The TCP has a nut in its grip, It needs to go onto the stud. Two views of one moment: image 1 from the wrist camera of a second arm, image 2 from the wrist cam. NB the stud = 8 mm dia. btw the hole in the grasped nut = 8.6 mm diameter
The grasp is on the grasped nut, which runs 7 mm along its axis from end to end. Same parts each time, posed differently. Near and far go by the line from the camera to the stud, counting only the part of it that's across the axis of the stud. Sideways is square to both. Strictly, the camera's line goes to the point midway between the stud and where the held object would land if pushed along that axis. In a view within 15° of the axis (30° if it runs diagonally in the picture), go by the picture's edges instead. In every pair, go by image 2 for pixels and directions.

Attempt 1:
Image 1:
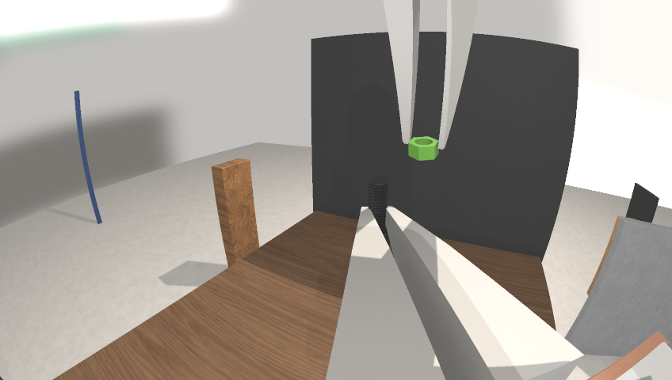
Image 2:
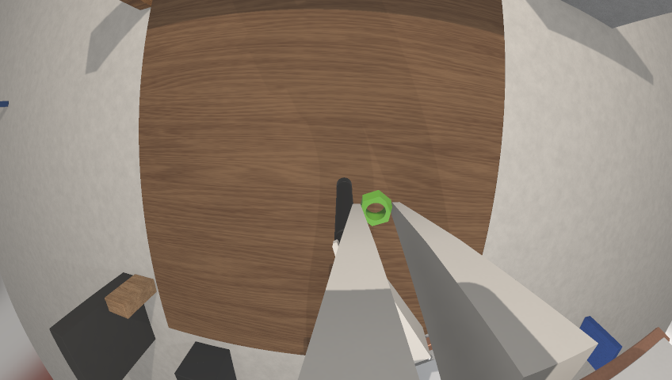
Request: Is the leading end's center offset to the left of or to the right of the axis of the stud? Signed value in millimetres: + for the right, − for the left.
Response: 17
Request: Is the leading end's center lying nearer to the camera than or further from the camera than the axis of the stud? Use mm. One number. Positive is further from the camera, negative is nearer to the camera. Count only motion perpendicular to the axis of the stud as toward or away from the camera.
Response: -30
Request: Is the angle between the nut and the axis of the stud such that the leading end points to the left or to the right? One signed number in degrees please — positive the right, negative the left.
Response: 4
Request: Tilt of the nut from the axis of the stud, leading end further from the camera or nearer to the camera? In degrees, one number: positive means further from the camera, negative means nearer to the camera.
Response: -4

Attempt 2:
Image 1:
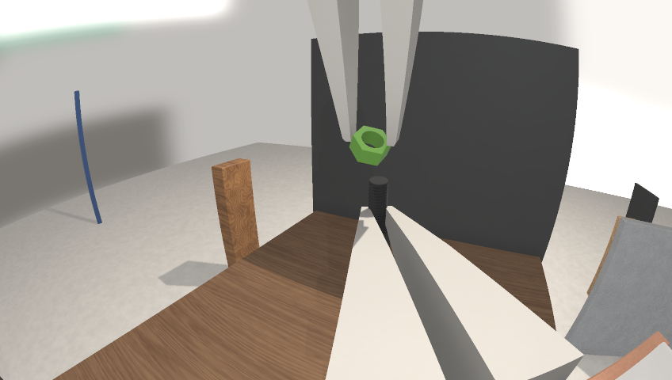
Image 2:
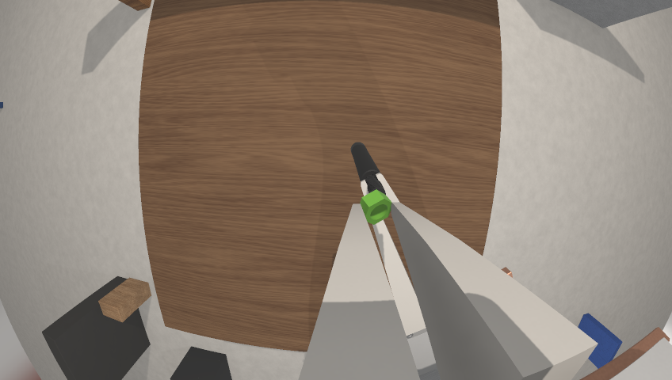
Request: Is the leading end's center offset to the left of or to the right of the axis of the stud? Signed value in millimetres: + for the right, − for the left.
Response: -4
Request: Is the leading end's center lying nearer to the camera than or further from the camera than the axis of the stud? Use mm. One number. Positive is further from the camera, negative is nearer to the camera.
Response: -2
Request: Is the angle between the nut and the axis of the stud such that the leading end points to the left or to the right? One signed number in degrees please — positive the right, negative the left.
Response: -14
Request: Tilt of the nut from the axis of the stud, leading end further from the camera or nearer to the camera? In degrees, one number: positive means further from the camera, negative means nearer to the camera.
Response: -27

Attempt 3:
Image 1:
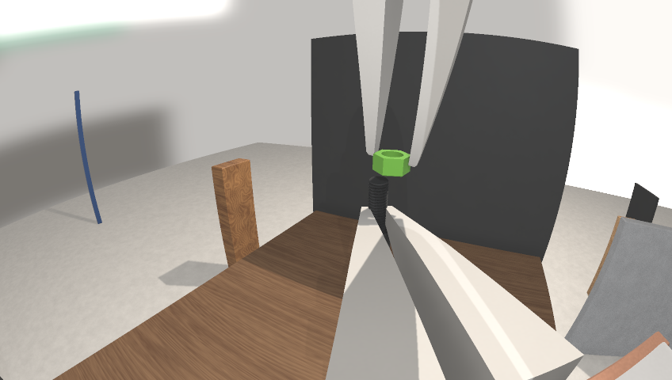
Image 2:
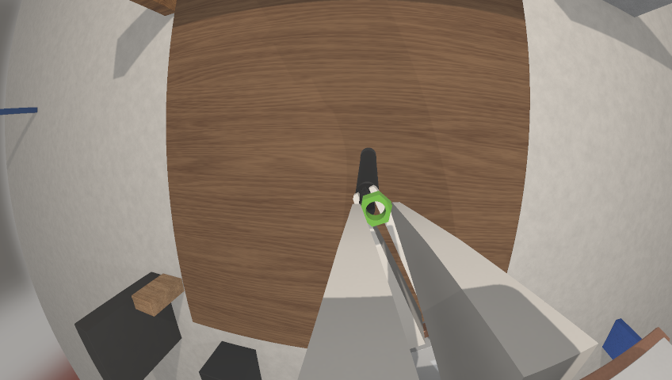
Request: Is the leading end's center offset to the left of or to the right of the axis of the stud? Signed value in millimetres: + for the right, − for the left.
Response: 4
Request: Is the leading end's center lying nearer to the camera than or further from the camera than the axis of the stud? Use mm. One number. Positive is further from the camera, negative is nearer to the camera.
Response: -4
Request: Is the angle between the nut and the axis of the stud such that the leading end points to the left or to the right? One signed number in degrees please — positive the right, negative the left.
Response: 0
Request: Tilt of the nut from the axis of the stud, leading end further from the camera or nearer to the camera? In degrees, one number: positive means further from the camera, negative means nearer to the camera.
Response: 6

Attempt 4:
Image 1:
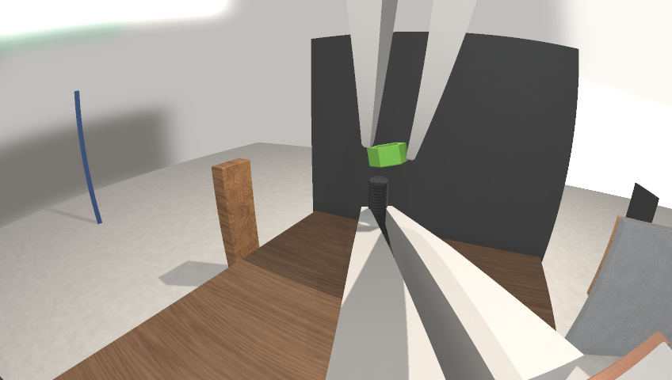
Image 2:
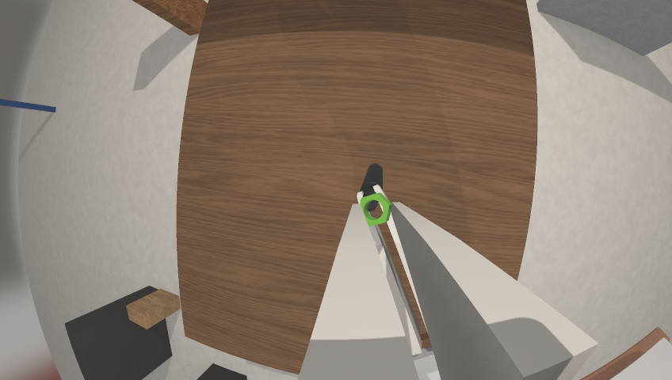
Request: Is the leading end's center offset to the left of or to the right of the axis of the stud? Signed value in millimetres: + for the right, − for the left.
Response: 4
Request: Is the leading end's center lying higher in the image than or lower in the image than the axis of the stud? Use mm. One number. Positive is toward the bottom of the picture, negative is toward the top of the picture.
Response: 0
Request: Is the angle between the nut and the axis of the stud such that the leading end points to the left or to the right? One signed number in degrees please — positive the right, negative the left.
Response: 14
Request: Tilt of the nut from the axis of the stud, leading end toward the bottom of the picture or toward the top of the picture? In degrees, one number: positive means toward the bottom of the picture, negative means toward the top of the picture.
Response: 10

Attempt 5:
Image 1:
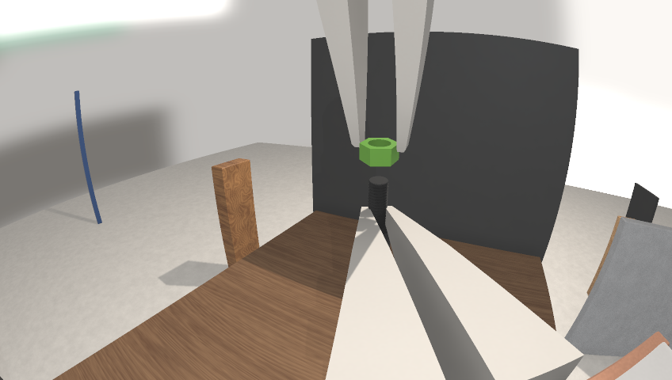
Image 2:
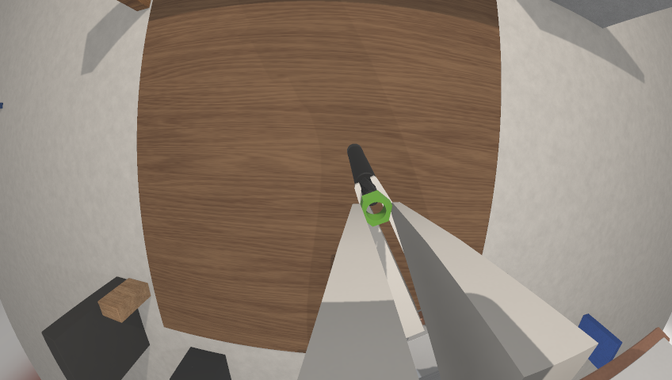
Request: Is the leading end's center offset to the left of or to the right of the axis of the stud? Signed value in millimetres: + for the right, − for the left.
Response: 0
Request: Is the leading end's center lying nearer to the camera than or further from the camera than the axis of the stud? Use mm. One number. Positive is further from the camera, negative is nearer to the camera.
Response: 0
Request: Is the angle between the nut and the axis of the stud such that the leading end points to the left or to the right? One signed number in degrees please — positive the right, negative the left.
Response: 0
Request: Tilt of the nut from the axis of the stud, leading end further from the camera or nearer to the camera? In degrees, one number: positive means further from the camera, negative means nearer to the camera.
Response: 0
